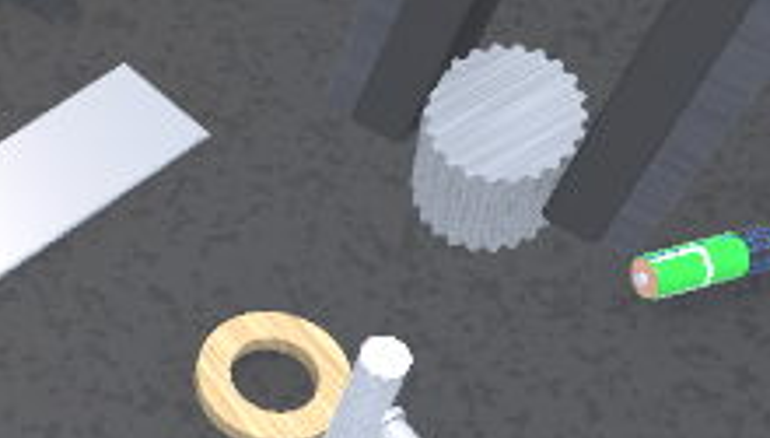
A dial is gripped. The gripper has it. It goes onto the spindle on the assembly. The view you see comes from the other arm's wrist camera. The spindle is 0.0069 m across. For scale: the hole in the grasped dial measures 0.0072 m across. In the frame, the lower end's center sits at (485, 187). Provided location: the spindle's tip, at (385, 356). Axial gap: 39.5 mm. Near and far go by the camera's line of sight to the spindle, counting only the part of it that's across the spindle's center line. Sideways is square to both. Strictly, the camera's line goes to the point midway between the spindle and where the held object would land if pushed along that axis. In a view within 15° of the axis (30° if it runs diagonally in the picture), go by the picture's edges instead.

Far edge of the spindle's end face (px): (394, 338)
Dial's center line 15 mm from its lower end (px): (499, 131)
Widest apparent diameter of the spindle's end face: 51 px
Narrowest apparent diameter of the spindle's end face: 40 px
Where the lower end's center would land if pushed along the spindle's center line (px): (401, 364)
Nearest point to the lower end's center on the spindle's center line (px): (466, 178)

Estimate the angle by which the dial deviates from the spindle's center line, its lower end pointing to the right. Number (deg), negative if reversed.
4.4

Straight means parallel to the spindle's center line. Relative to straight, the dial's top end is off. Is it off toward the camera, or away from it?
toward
